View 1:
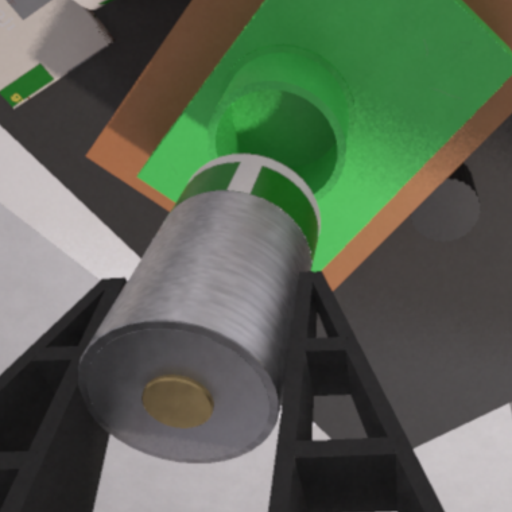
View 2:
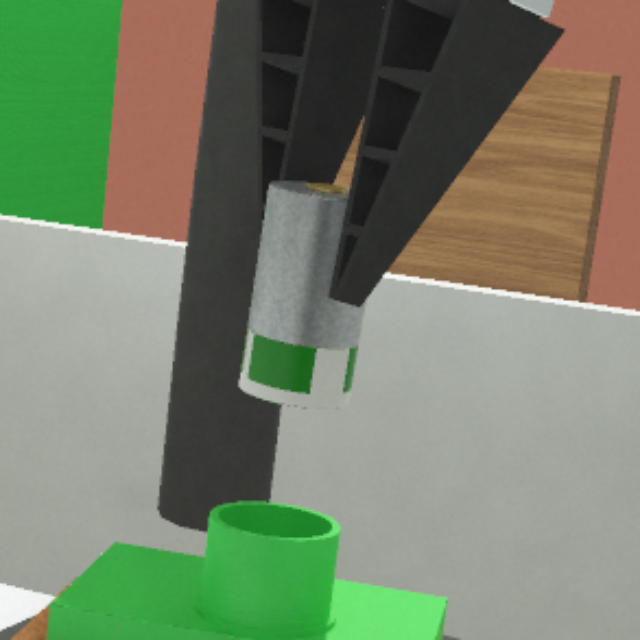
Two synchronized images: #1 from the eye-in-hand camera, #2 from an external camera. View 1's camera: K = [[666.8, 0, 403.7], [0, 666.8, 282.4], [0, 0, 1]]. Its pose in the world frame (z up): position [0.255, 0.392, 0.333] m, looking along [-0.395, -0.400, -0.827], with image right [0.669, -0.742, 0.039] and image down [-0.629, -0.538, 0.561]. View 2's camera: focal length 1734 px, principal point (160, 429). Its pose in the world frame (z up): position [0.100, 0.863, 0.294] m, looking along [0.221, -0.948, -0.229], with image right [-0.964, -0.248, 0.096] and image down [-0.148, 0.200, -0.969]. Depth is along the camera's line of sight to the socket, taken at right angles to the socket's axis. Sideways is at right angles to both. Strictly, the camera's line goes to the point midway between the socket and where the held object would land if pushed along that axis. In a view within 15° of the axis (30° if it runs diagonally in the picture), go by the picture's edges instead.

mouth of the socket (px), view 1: (277, 149)
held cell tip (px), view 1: (252, 217)
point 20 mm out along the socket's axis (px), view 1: (268, 179)
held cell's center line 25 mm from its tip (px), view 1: (228, 276)
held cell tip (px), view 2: (293, 393)
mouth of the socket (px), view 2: (275, 520)
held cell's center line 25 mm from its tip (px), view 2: (306, 312)
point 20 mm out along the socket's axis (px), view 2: (282, 456)
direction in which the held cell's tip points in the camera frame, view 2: [-0.13, 0.96, 0.26]
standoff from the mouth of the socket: 0.0397 m
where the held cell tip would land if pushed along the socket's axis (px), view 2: (278, 521)
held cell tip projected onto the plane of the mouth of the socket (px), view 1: (272, 151)
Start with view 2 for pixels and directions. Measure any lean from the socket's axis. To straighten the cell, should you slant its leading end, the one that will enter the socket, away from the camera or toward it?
toward
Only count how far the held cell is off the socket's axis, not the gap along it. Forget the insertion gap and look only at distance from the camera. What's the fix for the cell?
Move it away from the camera.
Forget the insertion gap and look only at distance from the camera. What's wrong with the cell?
Too close to the camera.
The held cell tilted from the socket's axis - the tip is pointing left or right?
left
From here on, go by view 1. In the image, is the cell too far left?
Yes
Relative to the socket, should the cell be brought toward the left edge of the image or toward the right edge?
It should be brought toward the right edge.
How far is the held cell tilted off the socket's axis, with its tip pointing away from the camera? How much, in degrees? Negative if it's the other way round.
-2
